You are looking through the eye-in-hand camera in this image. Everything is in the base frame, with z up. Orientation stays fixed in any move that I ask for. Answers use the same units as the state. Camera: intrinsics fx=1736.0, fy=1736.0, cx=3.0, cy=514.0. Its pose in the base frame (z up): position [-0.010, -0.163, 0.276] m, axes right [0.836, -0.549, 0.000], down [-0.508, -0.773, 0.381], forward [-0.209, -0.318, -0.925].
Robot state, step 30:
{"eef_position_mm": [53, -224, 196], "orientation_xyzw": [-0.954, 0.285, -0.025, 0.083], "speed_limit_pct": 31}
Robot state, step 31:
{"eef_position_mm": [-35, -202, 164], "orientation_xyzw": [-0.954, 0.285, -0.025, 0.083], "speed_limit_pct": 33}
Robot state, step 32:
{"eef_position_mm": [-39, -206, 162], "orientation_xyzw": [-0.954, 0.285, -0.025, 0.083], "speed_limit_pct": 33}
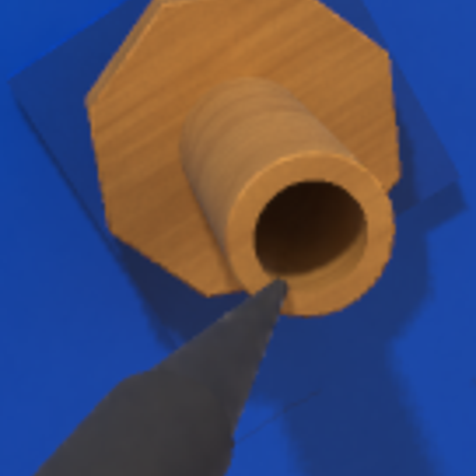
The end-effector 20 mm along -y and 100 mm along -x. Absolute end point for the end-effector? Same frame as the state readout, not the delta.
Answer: [-139, -226, 162]
